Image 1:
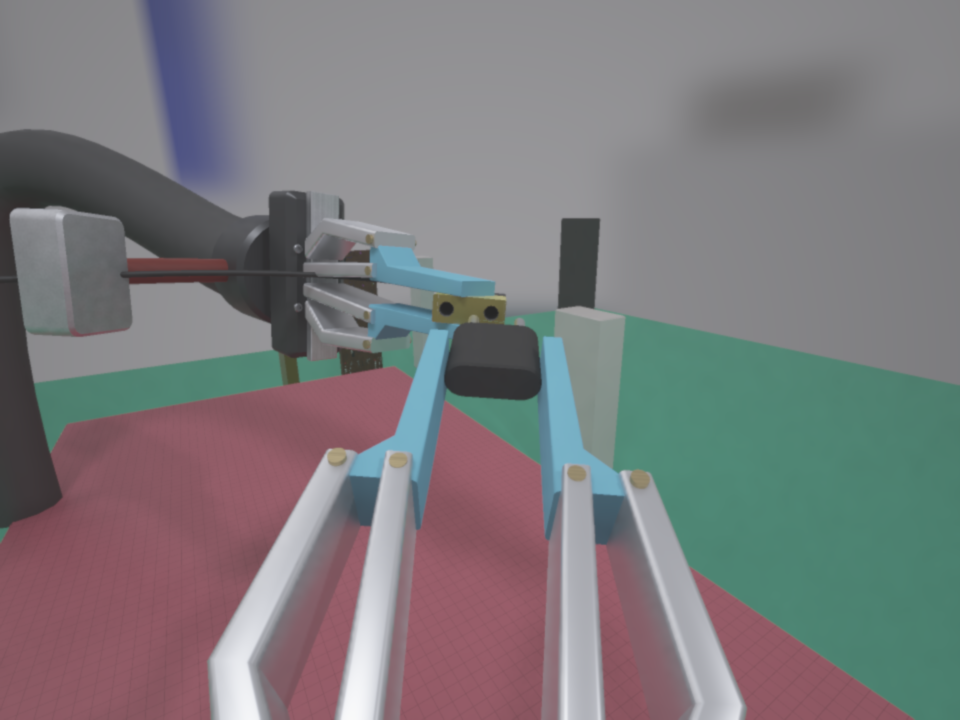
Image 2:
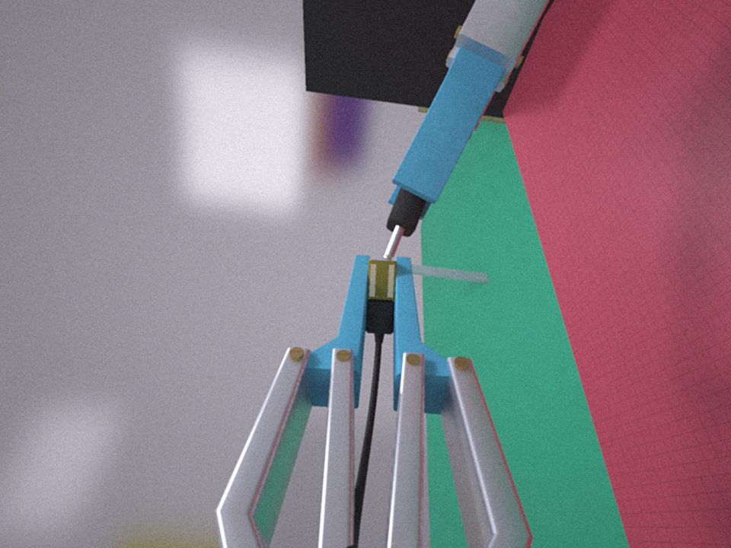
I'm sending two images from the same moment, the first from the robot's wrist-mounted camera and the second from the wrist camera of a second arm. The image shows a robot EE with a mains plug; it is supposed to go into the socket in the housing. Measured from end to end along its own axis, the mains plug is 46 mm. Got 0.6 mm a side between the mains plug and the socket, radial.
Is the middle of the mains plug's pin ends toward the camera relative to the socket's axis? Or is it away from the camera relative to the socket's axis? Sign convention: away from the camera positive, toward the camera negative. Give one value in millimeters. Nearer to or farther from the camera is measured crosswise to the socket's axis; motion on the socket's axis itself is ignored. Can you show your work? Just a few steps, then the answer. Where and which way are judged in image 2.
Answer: Tip at (387,258), socket at (382,262)
Gap along the axis ≈ 3.0 mm
Pushed straight in, it lands at (387,264)
Its miss has a component of 1.5 px away from the camera
Scale that way ≈ 0.12 px/mm
Offset = 1.5 / 0.12 = 12.5 mm
Final answer: 12.5

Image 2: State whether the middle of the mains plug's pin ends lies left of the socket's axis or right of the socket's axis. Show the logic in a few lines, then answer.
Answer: Tip at (387,258), socket at (382,262)
Gap along the axis ≈ 3.0 mm
Pushed straight in, it lands at (387,264)
Its miss has a component of 5.0 px right
Scale that way ≈ 2.08 px/mm
Offset = 5.0 / 2.08 = 2.4 mm
Final answer: Right

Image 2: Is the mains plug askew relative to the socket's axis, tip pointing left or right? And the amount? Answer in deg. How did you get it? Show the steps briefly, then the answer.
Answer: Tip at (387,258)
30 mm back along its center line: (409,202)
If it were straight, that would be at (390,198)
The difference has a component of 19.4 px right
At about 2.0 px/mm, that's 19.4 / 2.0 = 9.7 mm
Its rear end leans asin(9.7 / 30) = 19° that way, so its tip points left
Final answer: 19° left

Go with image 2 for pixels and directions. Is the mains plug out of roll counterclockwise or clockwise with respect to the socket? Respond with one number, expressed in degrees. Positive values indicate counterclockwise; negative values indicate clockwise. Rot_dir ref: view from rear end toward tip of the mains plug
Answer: 1
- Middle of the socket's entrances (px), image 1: (468,311)
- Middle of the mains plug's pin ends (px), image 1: (496,320)
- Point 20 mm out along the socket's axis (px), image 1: (465,317)
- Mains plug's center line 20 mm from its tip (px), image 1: (495,344)
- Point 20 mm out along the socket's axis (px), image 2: (384,219)
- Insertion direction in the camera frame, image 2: [-0.05, 1.00, -0.03]
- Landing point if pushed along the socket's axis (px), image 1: (496,319)

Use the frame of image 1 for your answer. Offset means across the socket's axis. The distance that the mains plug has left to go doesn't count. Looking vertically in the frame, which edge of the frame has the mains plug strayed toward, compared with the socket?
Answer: The bottom edge

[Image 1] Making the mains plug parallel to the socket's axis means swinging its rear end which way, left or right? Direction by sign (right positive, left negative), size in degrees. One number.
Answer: 1
